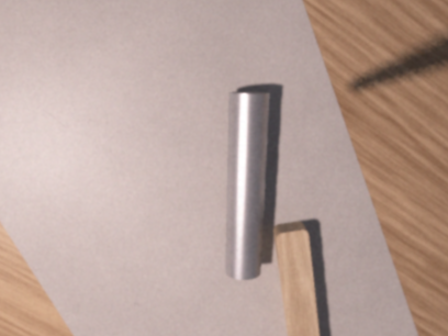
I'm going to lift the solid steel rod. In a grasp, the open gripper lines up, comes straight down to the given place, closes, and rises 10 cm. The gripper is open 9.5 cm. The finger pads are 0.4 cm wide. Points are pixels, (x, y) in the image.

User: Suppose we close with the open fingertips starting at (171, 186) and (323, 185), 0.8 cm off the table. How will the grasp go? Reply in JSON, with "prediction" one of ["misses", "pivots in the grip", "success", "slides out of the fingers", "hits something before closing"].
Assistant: {"prediction": "success"}
